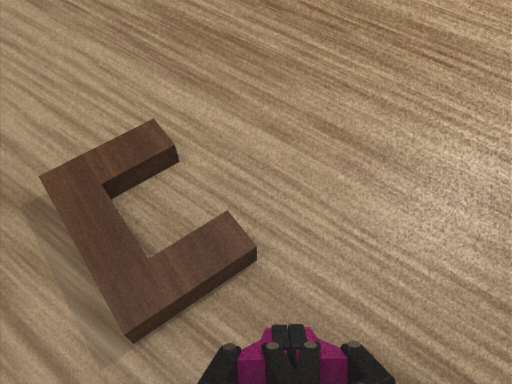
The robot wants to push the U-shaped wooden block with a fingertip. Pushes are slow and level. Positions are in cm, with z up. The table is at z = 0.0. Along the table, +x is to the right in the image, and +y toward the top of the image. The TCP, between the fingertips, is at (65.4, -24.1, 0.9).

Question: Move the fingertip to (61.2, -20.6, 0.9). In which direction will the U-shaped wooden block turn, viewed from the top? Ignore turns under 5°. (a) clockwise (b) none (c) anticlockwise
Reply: b

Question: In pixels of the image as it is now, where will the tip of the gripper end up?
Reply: (188, 262)

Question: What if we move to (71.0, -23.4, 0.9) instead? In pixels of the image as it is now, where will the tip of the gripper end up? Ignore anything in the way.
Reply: (425, 325)

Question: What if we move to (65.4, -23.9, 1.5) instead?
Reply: (288, 336)
